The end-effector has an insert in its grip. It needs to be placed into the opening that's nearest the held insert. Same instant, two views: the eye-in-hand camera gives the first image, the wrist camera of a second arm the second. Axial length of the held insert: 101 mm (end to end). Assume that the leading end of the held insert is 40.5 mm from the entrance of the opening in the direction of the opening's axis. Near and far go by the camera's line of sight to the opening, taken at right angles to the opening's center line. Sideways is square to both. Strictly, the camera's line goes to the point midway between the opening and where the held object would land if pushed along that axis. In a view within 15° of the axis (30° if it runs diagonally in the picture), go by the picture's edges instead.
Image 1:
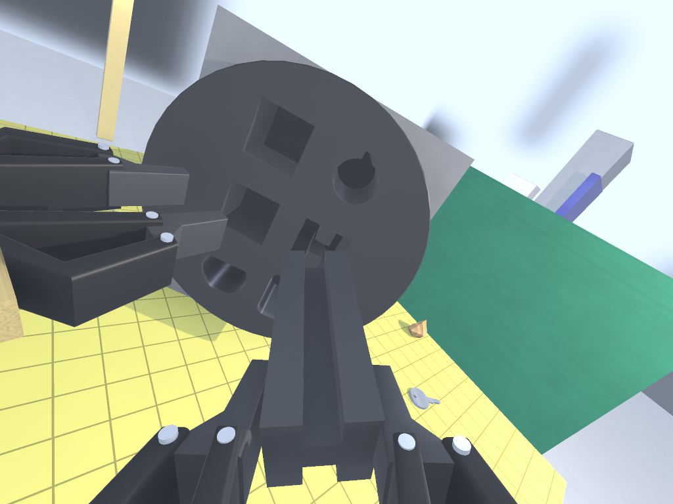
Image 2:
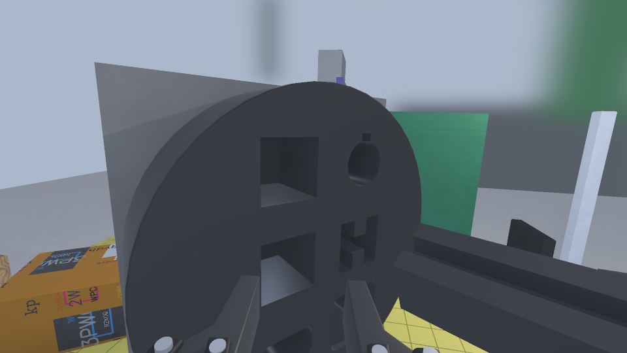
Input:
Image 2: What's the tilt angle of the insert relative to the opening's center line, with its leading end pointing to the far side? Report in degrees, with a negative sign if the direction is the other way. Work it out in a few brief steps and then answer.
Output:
If it were straight, the insert would be seen about 62° from end-on
It's seen about 71° from end-on
Its rear end leans 71 - 62 = 9° to the far side, so its leading end points to the near side
Answer: -9
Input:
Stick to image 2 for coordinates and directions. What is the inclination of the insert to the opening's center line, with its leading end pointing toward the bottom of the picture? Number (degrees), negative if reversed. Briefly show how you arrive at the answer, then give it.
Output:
Leading end at (410,264)
50 mm back along its center line: (512,303)
If it were straight, that would be at (507,313)
The difference has a component of 11.2 px toward the top of the picture
At about 2.2 px/mm, that's 11.2 / 2.2 = 5.1 mm
Its rear end leans asin(5.1 / 50) = 6° that way, so its leading end points toward the bottom of the picture
Answer: 6
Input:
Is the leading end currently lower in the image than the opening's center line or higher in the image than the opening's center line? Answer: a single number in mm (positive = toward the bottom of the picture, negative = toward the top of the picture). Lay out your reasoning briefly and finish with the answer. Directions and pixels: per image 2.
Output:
Leading end at (410,264), opening at (359,243)
Gap along the axis ≈ 40.5 mm
Pushed straight in, it lands at (361,240)
Its miss has a component of 4.0 px toward the top of the picture
Scale that way ≈ 1.41 px/mm
Offset = 4.0 / 1.41 = 2.8 mm
Answer: -2.8
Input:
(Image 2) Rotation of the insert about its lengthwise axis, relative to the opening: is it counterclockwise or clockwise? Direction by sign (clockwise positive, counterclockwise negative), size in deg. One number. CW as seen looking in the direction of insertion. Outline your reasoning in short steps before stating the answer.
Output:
Across its leading end, its midline runs from (396,288) to (423,244)
Matched to the opening, that would run from (396,276) to (422,254)
So it's rolled about 24° counterclockwise
Answer: -24
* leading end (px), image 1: (314,276)
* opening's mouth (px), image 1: (318,249)
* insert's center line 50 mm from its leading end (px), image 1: (316,336)
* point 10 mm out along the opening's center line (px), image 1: (316,255)
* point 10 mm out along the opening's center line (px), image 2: (369,249)
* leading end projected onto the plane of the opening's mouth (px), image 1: (321,248)
